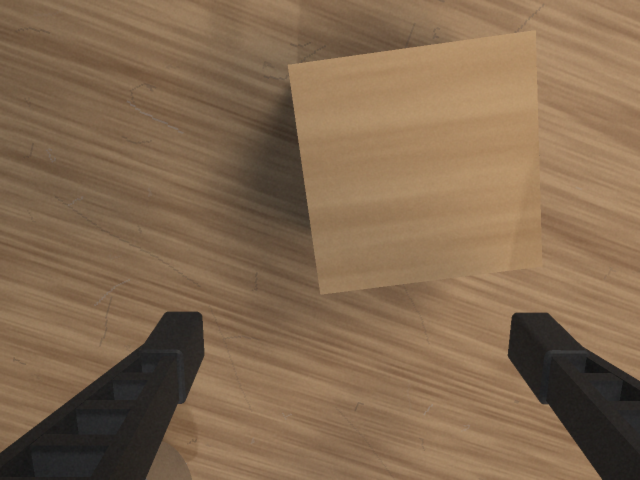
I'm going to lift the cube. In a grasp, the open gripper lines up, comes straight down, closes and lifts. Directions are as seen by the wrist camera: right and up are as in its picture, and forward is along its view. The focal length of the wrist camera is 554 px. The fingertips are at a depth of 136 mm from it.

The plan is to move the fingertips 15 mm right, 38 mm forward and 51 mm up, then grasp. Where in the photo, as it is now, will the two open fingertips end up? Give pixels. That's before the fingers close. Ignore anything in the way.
(277, 151) and (515, 152)

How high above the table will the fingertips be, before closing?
13 mm

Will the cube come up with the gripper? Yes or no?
Yes

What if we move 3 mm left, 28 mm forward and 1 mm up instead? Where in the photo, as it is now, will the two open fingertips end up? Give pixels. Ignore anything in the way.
(213, 314) and (466, 314)

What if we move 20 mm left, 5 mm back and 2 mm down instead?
(116, 346) and (434, 346)

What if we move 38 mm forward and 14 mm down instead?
(229, 358) and (467, 358)

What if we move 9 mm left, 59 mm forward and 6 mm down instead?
(213, 322) and (426, 322)

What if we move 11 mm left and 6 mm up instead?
(160, 311) and (466, 311)

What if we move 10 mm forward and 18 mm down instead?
(210, 397) and (494, 397)

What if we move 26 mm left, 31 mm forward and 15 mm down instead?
(139, 365) and (388, 366)
